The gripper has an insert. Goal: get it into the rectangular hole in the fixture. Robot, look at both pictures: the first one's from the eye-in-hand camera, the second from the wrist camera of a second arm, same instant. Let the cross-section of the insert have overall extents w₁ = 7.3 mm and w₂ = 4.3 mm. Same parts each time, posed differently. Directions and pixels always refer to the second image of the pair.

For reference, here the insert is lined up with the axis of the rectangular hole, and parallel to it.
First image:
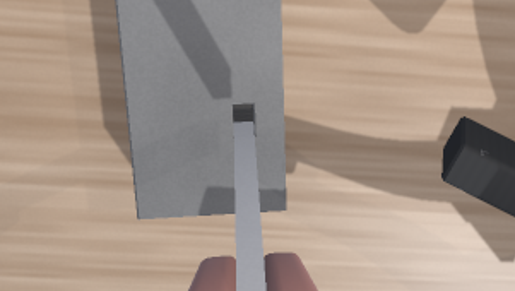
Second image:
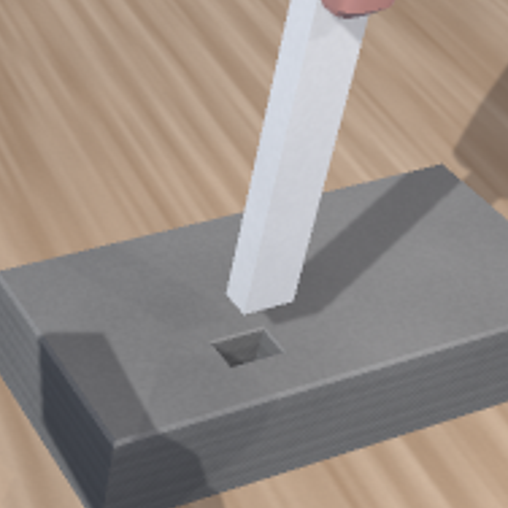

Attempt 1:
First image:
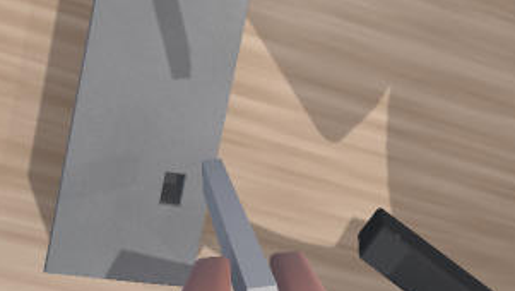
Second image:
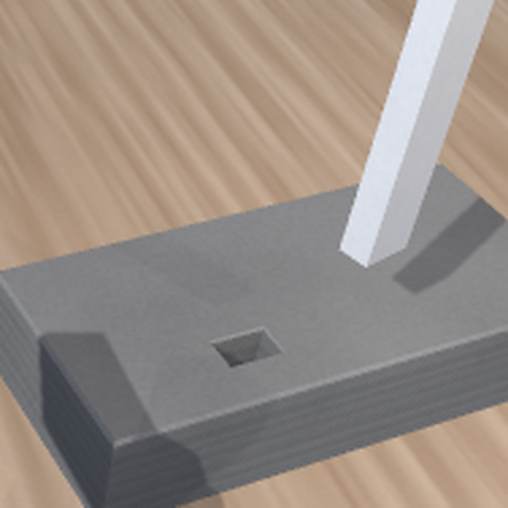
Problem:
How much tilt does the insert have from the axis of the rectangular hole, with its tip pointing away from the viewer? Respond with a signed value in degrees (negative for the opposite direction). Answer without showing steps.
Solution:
-1
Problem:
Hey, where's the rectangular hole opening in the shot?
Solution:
(247, 346)
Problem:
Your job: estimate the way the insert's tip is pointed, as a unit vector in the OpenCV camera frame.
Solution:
[-0.07, 0.74, 0.67]

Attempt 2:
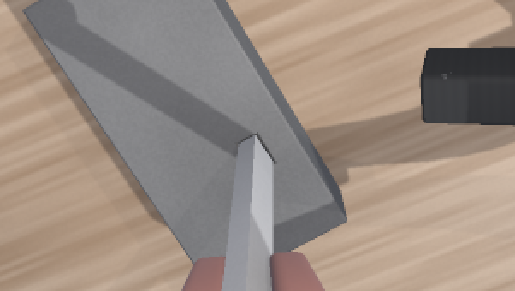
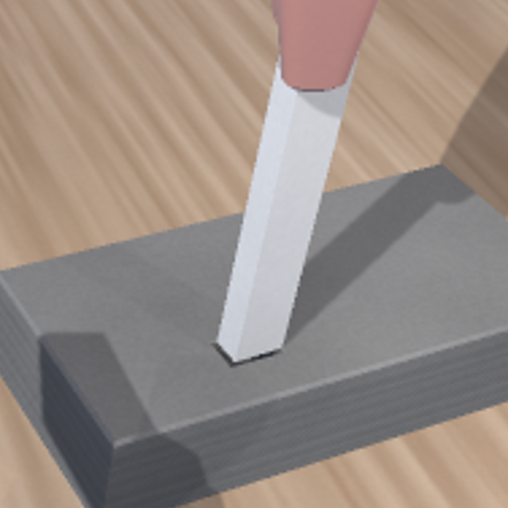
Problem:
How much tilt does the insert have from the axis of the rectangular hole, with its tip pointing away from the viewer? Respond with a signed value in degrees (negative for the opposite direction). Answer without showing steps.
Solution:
0
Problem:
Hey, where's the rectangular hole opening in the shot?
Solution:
(247, 346)
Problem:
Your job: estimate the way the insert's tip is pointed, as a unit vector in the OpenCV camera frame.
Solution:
[-0.04, 0.74, 0.67]

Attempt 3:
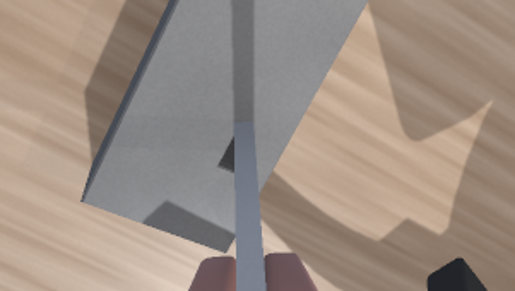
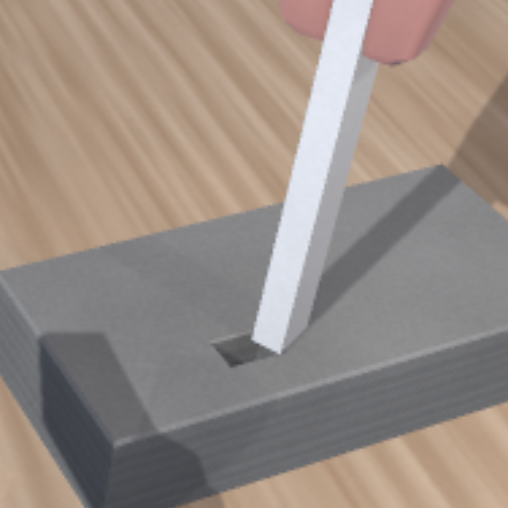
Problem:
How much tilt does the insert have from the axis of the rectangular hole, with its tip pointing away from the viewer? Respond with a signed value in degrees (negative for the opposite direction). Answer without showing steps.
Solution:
-2
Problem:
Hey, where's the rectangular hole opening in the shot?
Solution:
(247, 346)
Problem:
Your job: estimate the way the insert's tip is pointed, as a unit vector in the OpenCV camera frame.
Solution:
[-0.05, 0.76, 0.65]

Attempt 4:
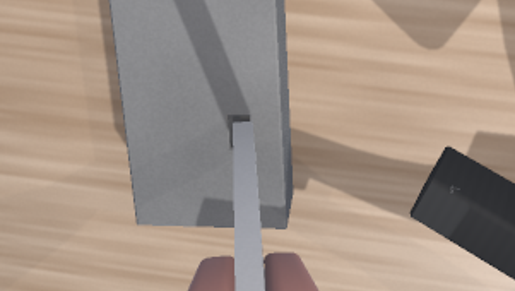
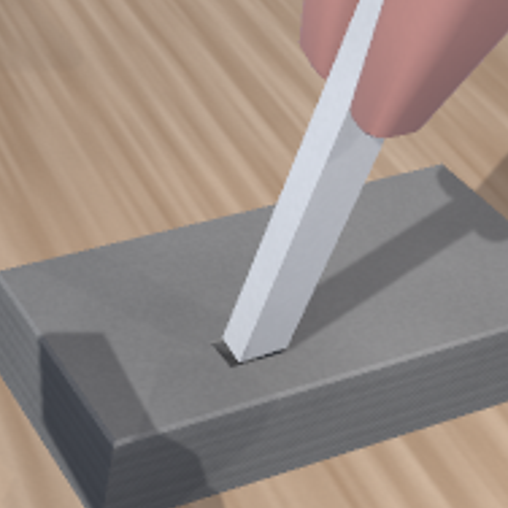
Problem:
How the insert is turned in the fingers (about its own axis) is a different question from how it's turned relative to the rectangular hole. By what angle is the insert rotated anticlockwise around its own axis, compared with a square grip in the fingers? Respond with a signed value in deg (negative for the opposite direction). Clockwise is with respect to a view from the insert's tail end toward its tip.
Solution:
+3
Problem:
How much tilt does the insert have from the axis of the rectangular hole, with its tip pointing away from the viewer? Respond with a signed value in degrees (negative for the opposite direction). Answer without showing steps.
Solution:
+8
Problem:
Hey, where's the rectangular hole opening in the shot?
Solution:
(247, 346)
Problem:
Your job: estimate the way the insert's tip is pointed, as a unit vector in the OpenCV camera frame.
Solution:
[-0.11, 0.60, 0.79]

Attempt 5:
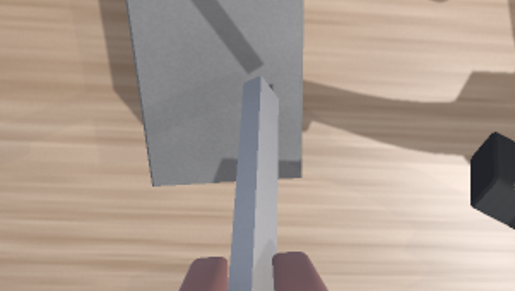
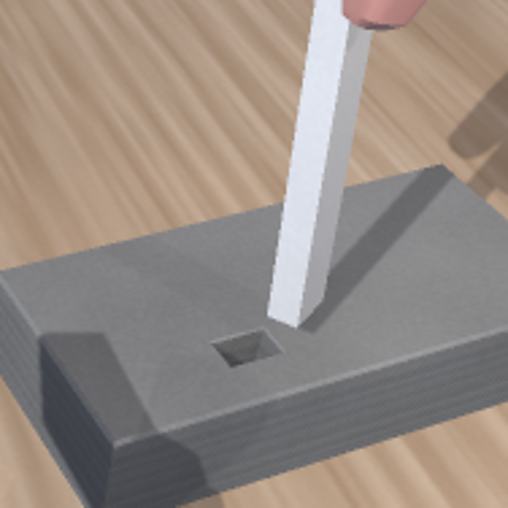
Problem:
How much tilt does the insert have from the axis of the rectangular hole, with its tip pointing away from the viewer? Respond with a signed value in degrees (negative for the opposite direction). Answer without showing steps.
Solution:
-2
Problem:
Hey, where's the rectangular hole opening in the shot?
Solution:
(247, 346)
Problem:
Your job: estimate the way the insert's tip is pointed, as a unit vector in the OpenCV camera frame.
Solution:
[0.02, 0.77, 0.63]
